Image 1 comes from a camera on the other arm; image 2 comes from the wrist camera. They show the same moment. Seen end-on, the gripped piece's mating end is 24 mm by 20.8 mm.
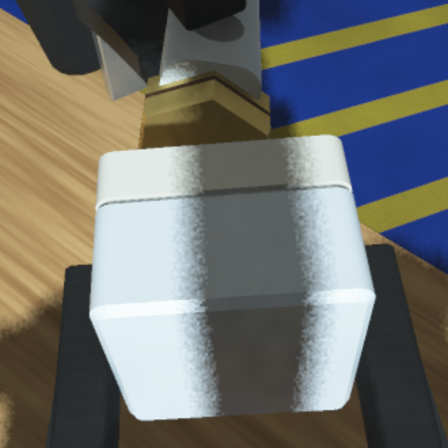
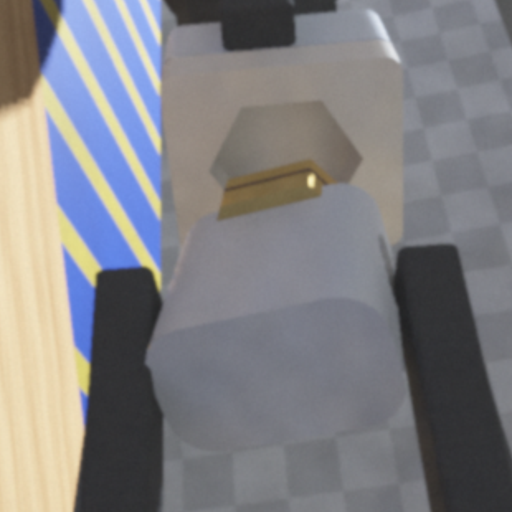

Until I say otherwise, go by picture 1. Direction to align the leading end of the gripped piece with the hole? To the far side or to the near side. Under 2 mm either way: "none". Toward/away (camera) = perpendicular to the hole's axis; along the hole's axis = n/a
none
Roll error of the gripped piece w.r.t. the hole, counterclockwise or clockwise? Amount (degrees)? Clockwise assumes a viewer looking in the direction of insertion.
counterclockwise, 13°
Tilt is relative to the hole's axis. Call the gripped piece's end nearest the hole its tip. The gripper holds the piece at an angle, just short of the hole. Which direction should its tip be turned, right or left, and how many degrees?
Right, 4 degrees
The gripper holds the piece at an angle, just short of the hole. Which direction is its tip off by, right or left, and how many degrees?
Left, 4 degrees
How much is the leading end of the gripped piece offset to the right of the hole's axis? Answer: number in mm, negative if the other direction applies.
-3
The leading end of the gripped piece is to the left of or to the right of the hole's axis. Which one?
left
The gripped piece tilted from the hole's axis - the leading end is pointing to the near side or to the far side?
near side
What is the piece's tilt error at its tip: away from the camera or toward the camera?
The tip is off by 6° toward the camera.
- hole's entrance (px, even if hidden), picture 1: [224, 220]
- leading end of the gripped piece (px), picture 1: [201, 151]
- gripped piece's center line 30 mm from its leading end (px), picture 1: [207, 45]
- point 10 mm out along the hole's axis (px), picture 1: [220, 169]
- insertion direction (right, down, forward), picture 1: [0.02, 0.78, -0.62]
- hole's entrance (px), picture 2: [285, 165]
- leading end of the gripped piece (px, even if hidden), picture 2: [290, 229]
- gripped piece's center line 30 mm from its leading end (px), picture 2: [276, 355]
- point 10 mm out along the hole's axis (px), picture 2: [289, 196]
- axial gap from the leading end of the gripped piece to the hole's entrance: 14 mm
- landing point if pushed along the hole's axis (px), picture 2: [285, 181]
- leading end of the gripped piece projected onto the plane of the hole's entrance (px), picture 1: [205, 222]
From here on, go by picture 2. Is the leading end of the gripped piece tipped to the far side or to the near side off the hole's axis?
far side
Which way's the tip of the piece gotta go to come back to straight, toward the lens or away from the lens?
Toward
